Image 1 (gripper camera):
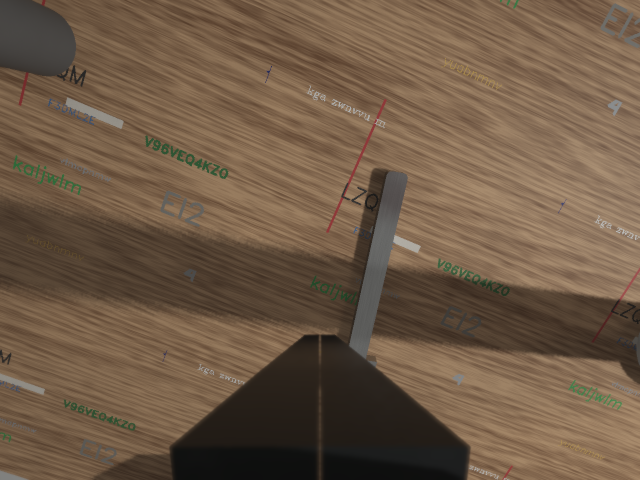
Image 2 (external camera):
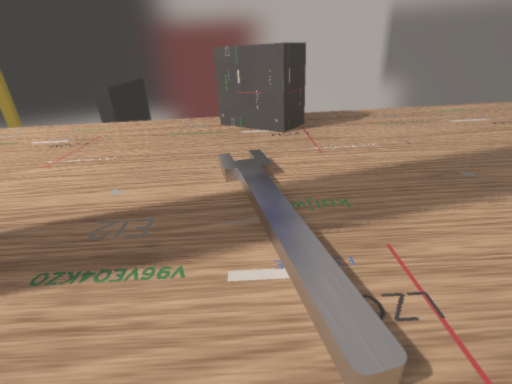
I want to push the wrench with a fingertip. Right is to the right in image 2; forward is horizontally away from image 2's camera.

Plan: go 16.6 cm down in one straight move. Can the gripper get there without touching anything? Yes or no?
Yes
